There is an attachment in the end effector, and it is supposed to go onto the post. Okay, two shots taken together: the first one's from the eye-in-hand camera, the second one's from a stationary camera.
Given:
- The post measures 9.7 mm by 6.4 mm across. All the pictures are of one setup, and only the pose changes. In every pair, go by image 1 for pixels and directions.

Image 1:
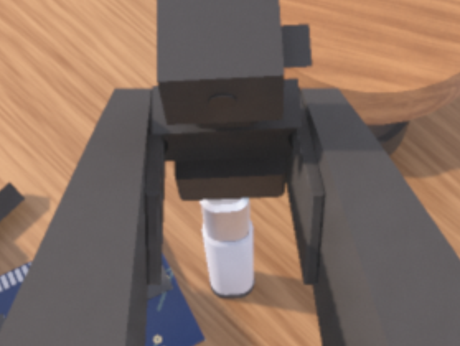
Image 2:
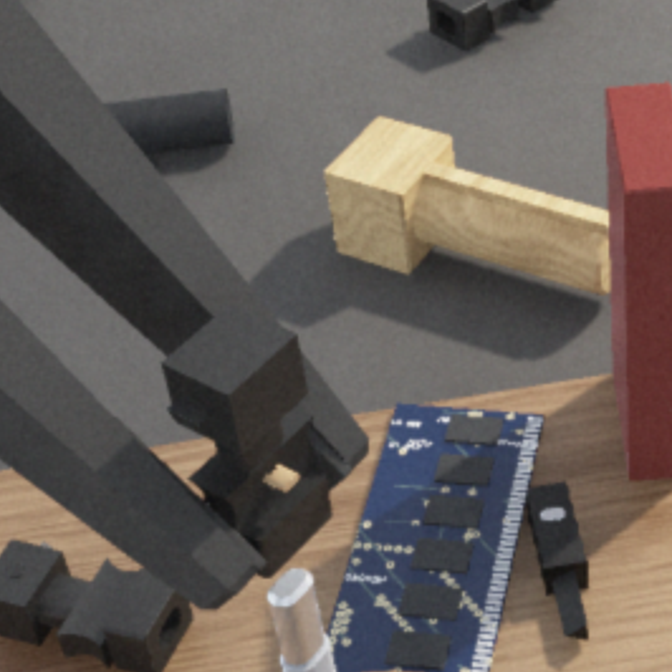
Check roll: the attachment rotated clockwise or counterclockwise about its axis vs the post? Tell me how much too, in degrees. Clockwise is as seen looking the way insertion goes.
clockwise, 1.9°
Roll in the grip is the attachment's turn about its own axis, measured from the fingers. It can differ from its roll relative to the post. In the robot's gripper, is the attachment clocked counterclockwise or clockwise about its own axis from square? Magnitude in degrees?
counterclockwise, 0.9°

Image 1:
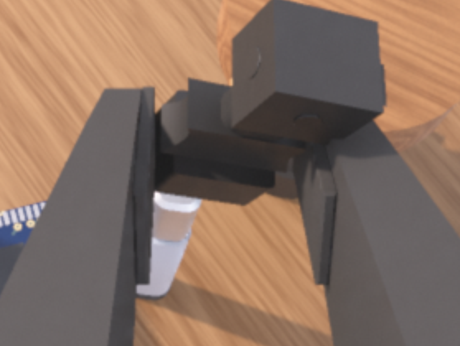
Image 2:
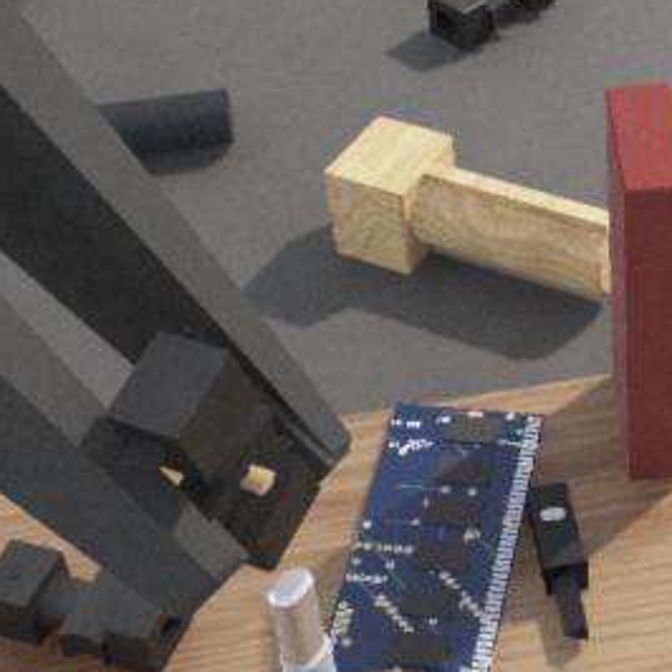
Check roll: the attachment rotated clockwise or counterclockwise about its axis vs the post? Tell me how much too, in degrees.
counterclockwise, 4.9°
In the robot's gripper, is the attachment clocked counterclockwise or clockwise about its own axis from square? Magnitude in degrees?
clockwise, 0.9°

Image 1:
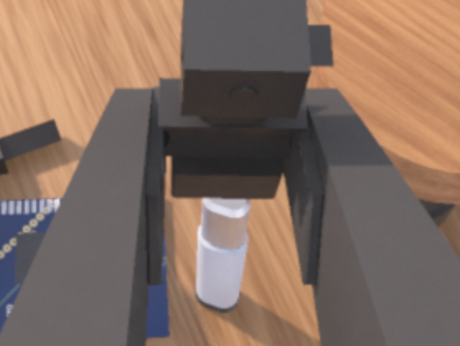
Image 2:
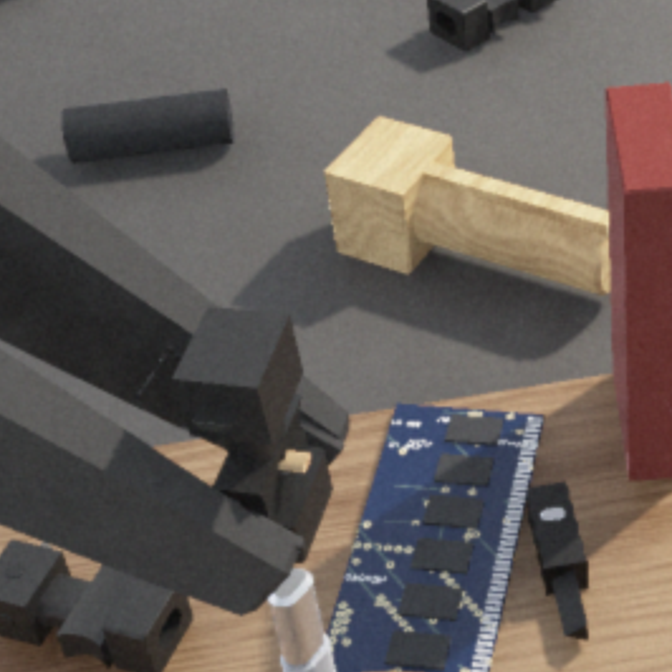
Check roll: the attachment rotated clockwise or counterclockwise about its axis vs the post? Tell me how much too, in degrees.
counterclockwise, 19.6°
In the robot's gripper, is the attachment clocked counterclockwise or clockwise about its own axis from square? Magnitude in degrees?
0.0°

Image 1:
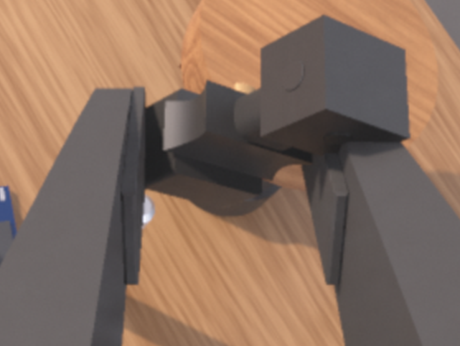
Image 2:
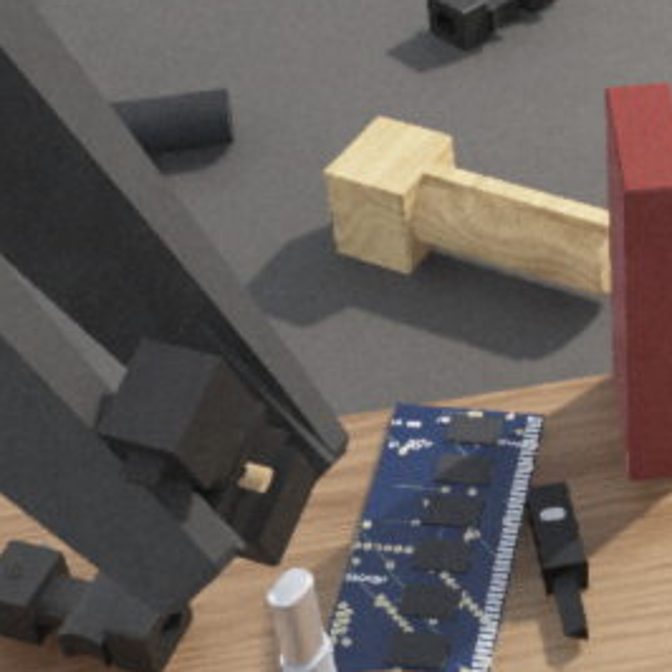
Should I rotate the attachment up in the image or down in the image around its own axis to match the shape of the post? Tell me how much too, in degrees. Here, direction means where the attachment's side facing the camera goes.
up, 8.8°
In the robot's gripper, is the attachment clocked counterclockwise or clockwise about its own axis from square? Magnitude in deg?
clockwise, 2.1°

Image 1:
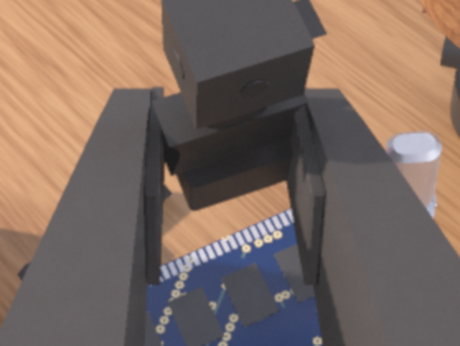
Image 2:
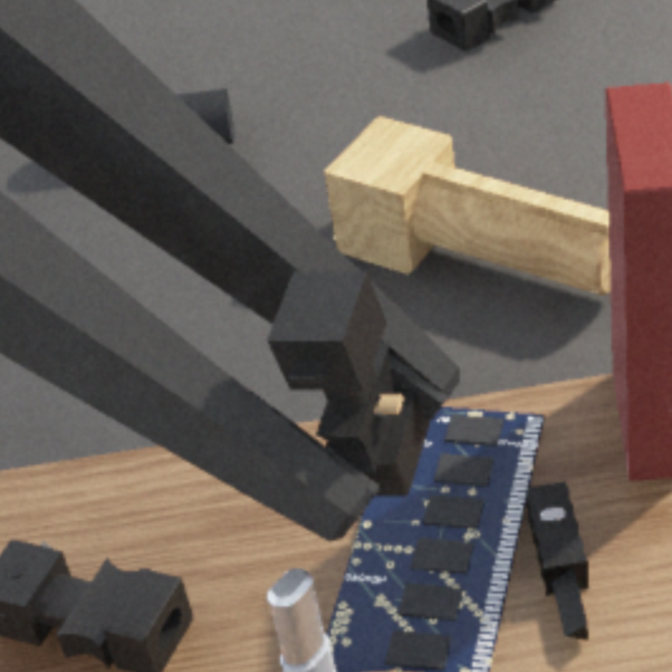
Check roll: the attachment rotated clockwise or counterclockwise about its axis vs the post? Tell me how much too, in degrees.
counterclockwise, 19.9°
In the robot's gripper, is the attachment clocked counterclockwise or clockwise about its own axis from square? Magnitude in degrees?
counterclockwise, 19.9°

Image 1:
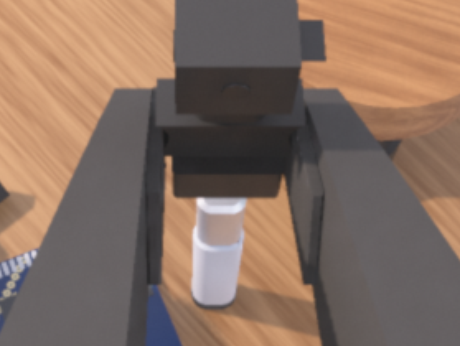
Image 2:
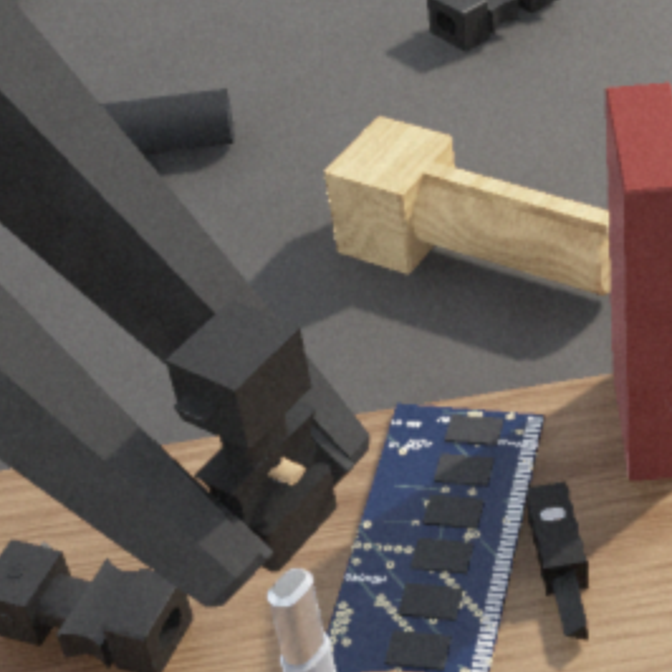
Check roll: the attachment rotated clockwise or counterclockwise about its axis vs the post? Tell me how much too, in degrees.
0.0°
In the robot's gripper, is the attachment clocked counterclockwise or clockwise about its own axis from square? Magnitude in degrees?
0.0°
